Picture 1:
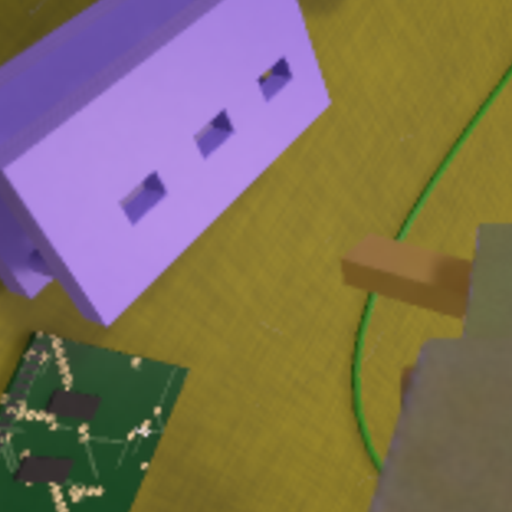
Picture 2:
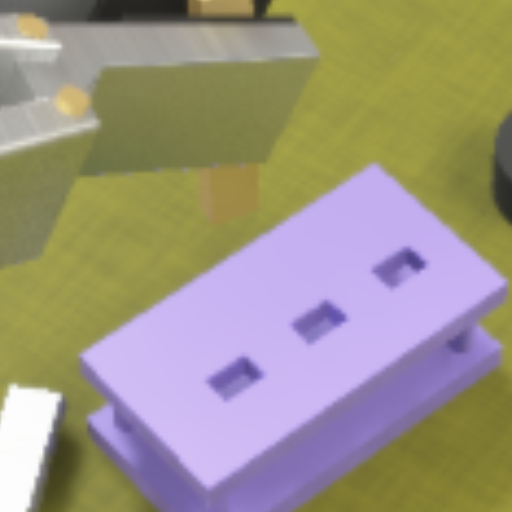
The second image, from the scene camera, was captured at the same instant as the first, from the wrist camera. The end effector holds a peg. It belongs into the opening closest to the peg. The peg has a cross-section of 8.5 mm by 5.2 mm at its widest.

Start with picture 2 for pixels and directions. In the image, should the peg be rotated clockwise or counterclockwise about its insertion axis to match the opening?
counterclockwise
